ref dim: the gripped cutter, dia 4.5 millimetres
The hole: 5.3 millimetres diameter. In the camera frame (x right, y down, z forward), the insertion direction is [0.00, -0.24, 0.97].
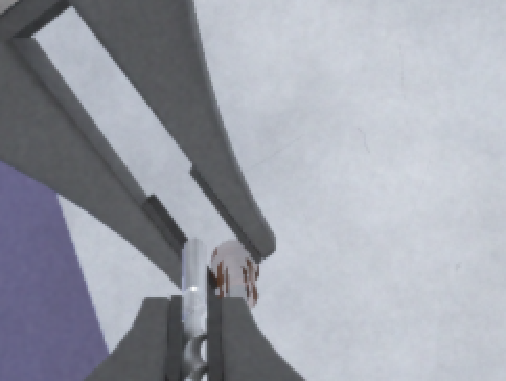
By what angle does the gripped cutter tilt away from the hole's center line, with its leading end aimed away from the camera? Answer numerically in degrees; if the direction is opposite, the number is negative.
0

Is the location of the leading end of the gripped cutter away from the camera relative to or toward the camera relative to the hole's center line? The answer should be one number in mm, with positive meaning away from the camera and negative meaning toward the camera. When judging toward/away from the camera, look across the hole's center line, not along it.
-20

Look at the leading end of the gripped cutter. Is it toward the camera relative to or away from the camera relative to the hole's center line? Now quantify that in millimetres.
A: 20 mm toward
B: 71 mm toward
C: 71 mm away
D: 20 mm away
A

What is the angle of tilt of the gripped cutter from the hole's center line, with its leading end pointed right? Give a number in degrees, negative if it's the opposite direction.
0

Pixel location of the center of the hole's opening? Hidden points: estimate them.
(238, 296)

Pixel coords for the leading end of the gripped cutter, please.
(194, 247)

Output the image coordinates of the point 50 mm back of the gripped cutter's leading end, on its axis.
(194, 356)

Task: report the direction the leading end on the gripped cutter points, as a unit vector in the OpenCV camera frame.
[0.00, -0.24, 0.97]

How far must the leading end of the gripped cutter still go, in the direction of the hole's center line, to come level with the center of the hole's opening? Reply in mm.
23 mm

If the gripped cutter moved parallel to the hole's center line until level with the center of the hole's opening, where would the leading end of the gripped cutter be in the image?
(194, 213)

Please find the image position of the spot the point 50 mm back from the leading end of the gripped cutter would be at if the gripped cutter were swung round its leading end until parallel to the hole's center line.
(194, 356)
